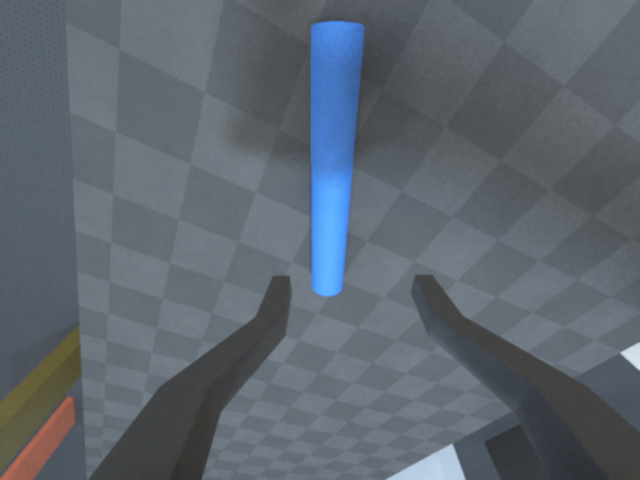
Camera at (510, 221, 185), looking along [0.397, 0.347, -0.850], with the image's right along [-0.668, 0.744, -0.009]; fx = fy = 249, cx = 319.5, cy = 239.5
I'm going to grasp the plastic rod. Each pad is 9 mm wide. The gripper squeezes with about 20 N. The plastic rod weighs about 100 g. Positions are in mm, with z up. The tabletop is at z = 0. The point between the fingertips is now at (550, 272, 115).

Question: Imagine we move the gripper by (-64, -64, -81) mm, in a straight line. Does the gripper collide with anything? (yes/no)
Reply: no
